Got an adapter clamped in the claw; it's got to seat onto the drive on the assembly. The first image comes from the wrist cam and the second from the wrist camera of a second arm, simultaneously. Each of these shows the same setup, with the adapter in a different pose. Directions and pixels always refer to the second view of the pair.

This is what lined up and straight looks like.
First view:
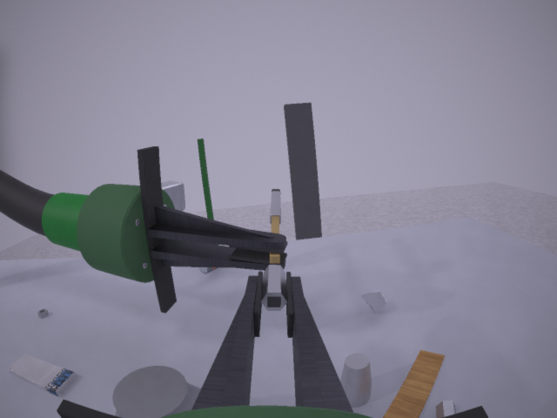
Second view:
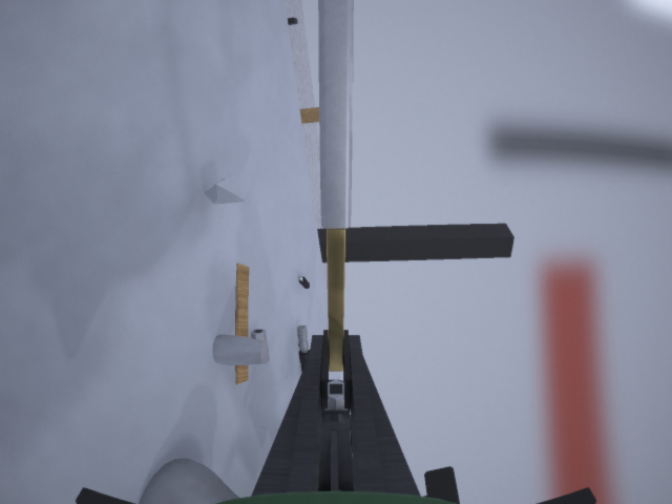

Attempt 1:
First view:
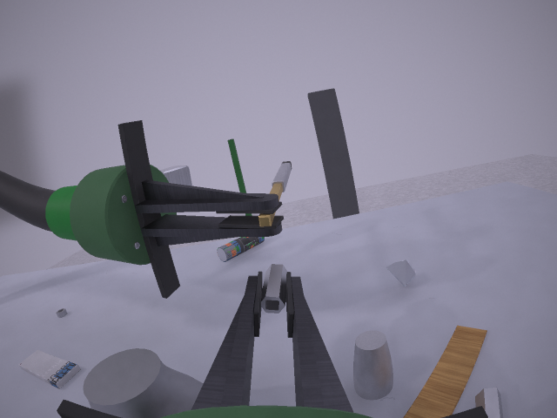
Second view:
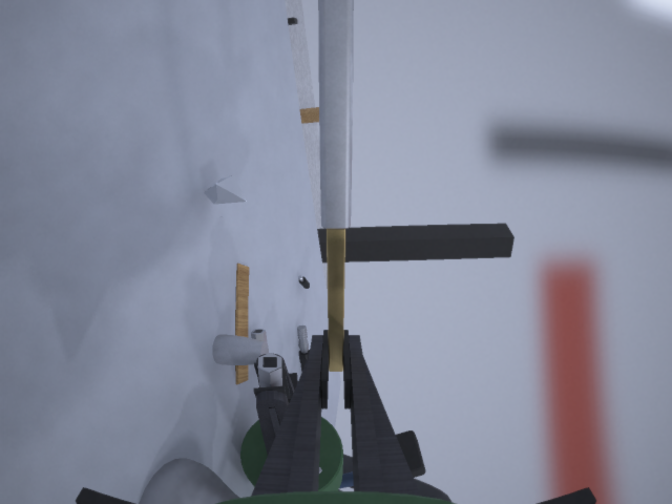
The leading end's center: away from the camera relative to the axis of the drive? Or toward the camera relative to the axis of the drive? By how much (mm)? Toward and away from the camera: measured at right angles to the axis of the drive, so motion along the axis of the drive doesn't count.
away, 7 mm
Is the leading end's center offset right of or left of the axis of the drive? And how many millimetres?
left, 30 mm
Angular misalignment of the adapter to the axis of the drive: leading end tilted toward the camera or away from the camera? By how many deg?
toward, 1°
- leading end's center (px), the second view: (269, 362)
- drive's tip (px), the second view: (336, 367)
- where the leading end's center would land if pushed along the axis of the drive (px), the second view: (269, 361)
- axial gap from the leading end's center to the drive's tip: 1 mm

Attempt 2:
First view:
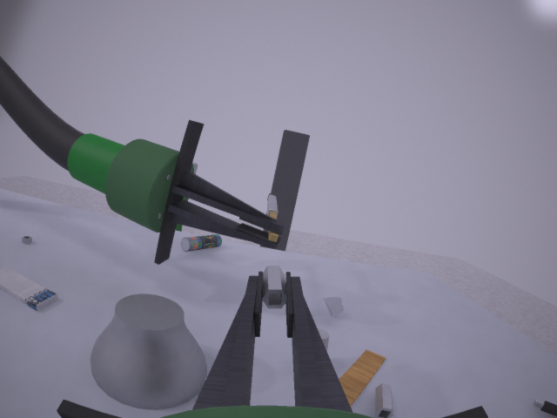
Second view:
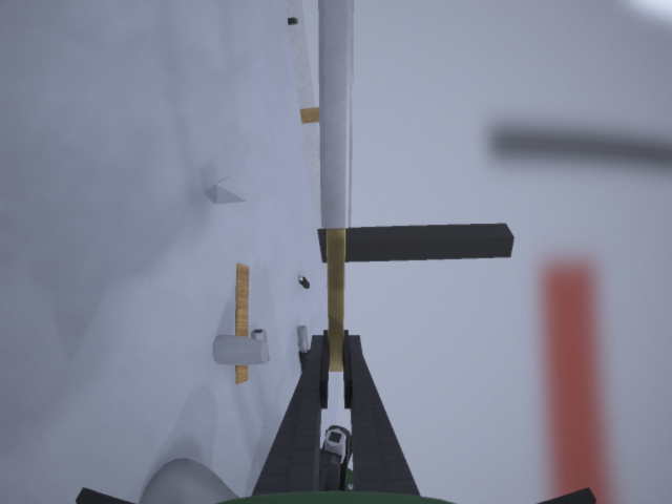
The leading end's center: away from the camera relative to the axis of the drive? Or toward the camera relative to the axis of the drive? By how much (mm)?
toward, 1 mm
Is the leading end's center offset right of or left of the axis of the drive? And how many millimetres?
left, 1 mm
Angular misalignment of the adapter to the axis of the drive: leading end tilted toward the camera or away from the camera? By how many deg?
toward, 1°
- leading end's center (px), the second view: (335, 437)
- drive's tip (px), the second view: (336, 367)
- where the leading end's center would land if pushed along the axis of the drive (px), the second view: (334, 369)
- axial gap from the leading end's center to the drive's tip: 63 mm

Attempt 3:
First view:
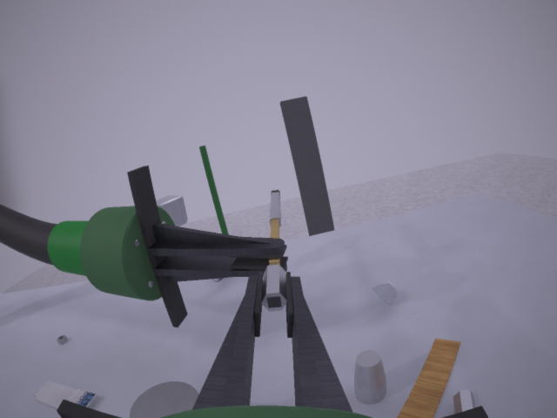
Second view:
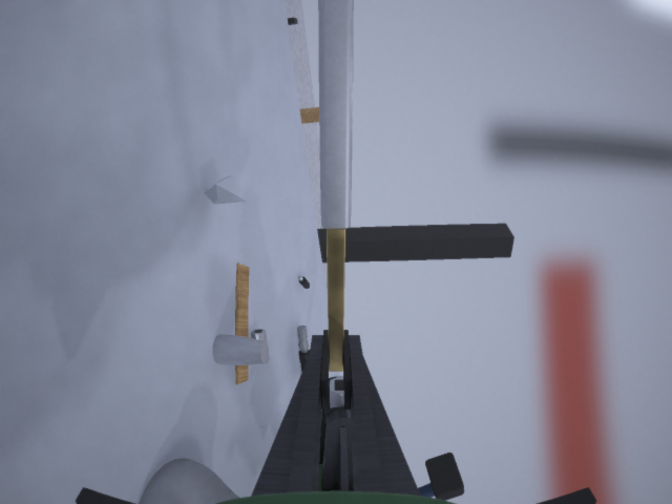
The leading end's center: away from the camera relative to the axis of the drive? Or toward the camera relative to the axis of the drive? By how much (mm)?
0 mm
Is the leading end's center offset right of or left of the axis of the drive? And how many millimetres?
right, 3 mm
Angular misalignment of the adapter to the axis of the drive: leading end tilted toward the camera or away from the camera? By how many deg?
0°
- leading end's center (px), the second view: (341, 385)
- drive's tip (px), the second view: (336, 367)
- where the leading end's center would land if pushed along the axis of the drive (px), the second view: (341, 366)
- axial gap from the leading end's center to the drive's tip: 14 mm
